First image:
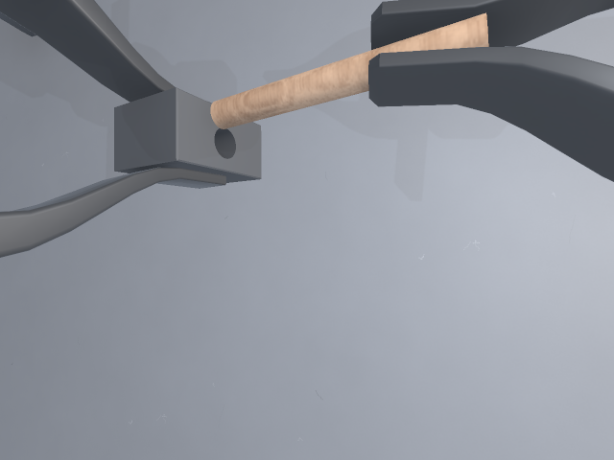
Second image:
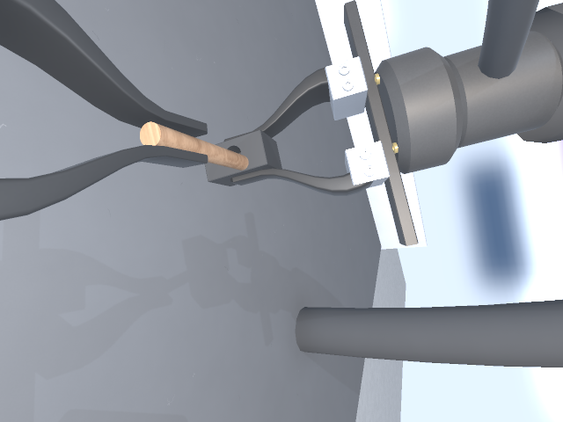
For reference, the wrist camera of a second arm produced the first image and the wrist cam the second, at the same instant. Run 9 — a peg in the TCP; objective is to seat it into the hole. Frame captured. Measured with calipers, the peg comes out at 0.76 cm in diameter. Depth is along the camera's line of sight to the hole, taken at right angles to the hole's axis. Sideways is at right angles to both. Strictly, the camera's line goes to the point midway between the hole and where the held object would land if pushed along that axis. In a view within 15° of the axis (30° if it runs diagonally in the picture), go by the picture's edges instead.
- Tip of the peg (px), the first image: (220, 115)
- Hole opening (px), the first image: (225, 143)
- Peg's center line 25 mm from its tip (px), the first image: (298, 92)
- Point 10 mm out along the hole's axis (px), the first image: (252, 138)
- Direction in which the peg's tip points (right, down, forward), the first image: [-0.88, 0.06, 0.48]
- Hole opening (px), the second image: (233, 154)
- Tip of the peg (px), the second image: (241, 162)
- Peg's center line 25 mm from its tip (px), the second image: (216, 155)
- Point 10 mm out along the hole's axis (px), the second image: (223, 150)
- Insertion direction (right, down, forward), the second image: [0.30, 0.03, 0.95]
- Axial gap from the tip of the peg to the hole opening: 2.6 mm
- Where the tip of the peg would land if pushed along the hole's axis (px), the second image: (243, 163)
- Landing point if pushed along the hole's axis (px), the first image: (213, 116)
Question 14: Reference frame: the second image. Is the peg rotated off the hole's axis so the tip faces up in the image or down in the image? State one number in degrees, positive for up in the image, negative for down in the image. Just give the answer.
2
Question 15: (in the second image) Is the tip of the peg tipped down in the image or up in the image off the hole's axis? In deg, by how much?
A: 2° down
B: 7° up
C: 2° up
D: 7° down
C
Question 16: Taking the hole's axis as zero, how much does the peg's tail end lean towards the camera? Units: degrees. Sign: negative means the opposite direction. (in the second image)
1
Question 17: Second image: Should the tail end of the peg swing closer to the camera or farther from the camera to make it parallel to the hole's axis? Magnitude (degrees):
1° farther
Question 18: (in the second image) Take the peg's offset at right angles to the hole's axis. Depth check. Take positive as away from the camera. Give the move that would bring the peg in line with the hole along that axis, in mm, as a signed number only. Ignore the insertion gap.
+7.5
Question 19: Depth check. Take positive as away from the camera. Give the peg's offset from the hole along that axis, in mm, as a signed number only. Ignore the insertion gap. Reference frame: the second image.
-7.5
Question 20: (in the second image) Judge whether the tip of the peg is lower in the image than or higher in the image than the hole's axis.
Lower
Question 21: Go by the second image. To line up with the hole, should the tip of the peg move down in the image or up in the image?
Up
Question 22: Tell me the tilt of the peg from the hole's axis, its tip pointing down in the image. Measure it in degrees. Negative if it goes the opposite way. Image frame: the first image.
2
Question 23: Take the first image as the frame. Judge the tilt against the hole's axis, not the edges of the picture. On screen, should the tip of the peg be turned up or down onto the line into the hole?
up
